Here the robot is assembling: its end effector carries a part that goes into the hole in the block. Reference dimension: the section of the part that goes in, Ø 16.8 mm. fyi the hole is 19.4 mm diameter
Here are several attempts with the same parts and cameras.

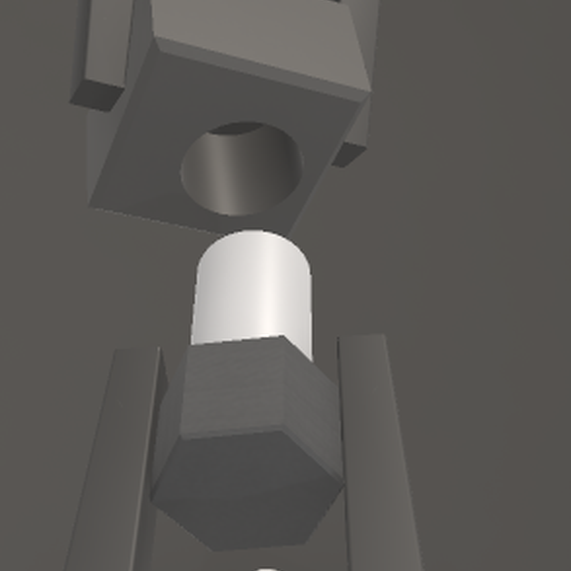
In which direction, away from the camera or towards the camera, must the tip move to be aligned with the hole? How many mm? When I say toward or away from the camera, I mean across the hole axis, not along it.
Towards, 4.7 mm
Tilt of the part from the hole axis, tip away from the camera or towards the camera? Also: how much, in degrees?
Away, 9°
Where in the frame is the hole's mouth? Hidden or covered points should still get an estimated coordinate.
(242,170)

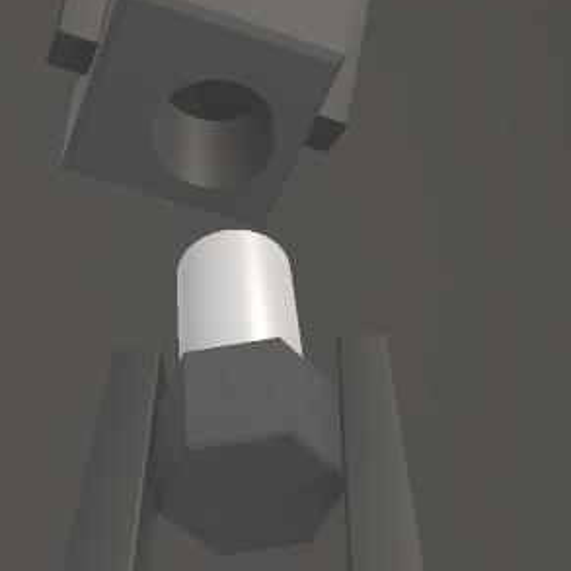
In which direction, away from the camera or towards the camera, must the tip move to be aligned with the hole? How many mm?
Towards, 12.9 mm
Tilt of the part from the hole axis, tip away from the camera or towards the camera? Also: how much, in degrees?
Towards, 1°
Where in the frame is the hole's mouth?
(215,135)

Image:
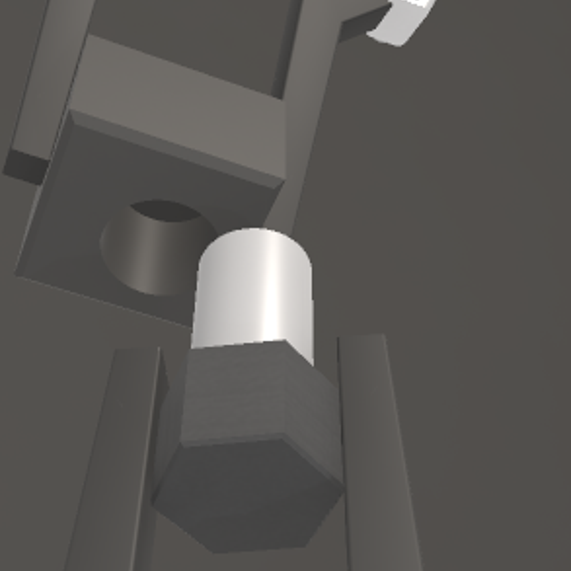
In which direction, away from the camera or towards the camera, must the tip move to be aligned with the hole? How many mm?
Away, 7.1 mm
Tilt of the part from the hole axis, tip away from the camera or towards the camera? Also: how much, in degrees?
Towards, 1°
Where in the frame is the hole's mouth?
(160,249)

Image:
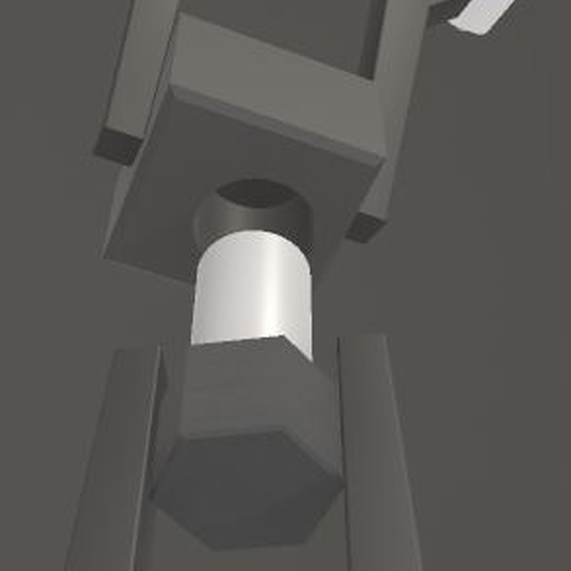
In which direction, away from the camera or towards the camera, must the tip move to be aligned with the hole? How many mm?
0.0 mm
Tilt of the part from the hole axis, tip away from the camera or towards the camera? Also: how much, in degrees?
0°
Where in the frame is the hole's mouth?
(255,230)

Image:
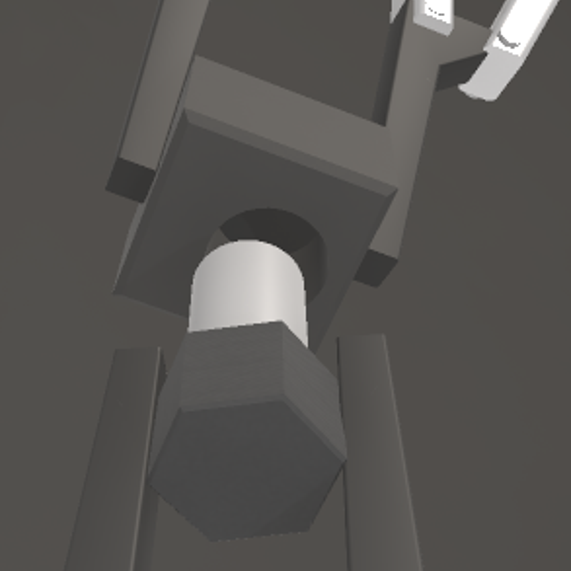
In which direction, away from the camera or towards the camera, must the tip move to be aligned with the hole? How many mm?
Towards, 0.2 mm
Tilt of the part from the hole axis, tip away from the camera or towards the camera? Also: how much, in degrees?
Towards, 1°
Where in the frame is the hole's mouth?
(266,263)

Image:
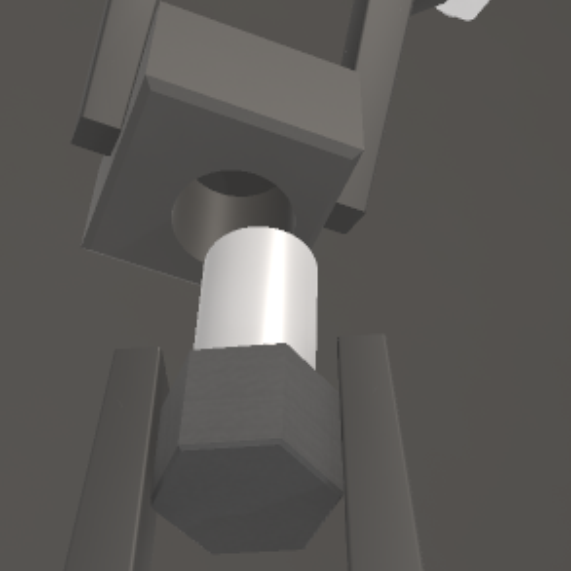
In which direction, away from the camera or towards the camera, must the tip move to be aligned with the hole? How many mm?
Away, 0.6 mm
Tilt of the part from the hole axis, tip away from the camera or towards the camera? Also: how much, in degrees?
Towards, 2°
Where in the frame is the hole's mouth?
(233,221)

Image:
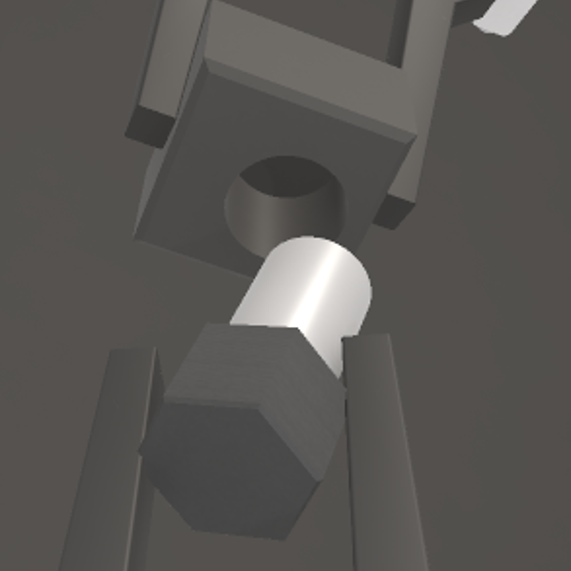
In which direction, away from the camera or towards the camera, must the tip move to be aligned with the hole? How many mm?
Towards, 4.1 mm
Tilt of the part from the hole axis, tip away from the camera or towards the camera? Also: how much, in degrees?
Away, 2°
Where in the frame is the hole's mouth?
(286,210)
